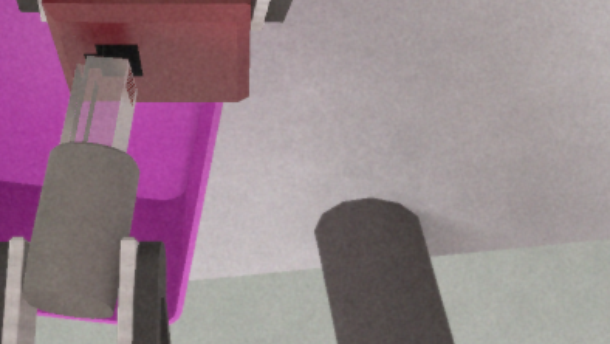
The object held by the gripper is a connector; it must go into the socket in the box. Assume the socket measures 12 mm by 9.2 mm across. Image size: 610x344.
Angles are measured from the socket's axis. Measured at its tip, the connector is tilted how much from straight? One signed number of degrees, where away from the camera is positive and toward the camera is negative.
-1.5°
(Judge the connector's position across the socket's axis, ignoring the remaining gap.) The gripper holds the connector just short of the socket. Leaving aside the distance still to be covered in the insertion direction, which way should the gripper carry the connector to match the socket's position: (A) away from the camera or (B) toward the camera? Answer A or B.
A
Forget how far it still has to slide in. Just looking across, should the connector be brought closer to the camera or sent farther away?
farther away
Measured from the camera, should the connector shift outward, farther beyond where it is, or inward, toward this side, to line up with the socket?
Outward
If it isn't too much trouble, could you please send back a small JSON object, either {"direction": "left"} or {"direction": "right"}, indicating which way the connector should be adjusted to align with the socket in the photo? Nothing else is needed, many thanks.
{"direction": "right"}
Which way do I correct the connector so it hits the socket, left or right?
right
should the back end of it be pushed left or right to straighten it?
right
